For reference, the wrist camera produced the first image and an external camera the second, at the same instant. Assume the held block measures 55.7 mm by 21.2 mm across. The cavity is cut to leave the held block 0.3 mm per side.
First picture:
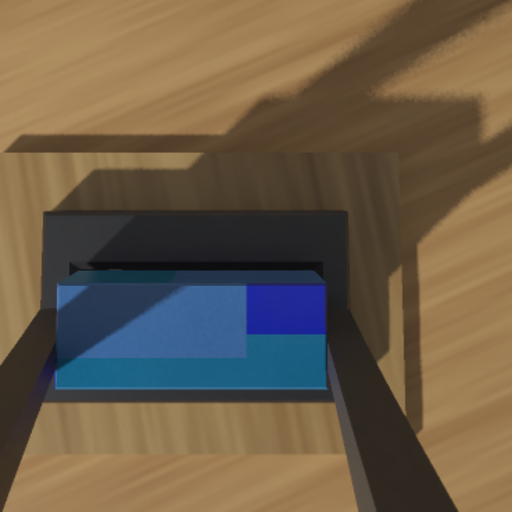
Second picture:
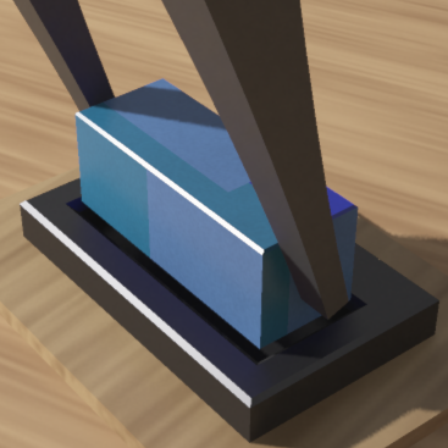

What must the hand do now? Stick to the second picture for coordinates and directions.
It's lined up and straight, so push it straight in.
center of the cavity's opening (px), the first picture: [196, 317]
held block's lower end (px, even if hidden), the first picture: [196, 316]
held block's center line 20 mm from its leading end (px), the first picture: [191, 334]
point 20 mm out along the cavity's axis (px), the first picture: [191, 335]
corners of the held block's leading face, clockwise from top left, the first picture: [80, 272], [311, 272], [312, 360], [78, 360]
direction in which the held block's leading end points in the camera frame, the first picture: [0.00, 0.11, 0.99]
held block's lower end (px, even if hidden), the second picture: [208, 249]
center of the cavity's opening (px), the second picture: [207, 250]
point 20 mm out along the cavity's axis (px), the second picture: [206, 164]
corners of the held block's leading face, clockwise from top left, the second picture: [85, 203], [165, 168], [346, 301], [260, 348]
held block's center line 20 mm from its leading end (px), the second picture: [207, 163]
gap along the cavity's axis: 0.2 mm
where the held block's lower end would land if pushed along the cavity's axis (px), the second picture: [208, 250]
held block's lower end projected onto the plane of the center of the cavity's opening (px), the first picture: [196, 316]
